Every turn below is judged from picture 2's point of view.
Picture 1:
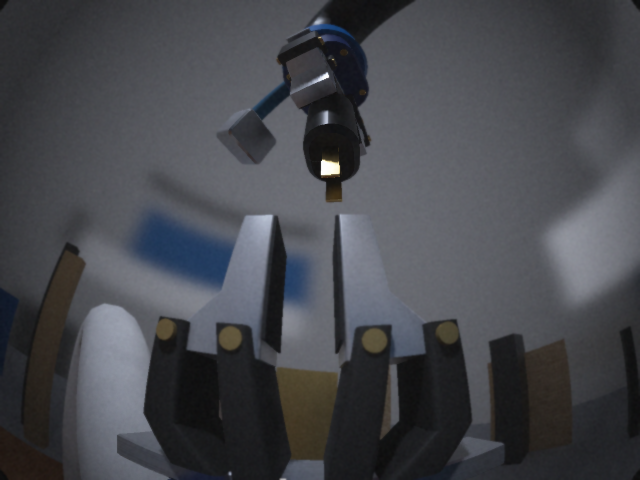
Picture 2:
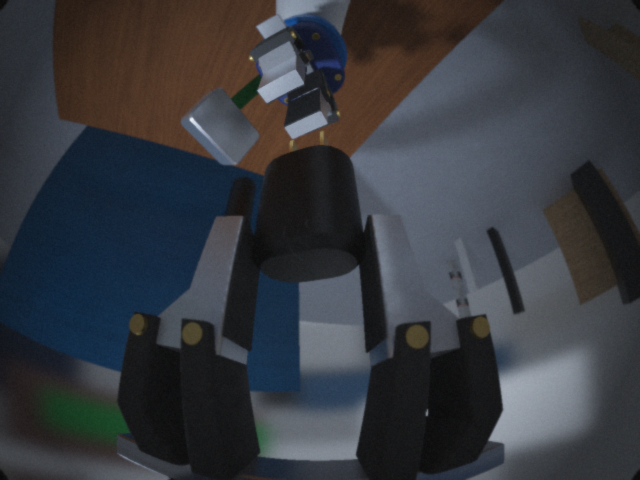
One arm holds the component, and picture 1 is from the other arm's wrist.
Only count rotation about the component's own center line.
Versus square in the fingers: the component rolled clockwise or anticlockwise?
Anticlockwise

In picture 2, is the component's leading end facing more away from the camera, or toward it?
Away
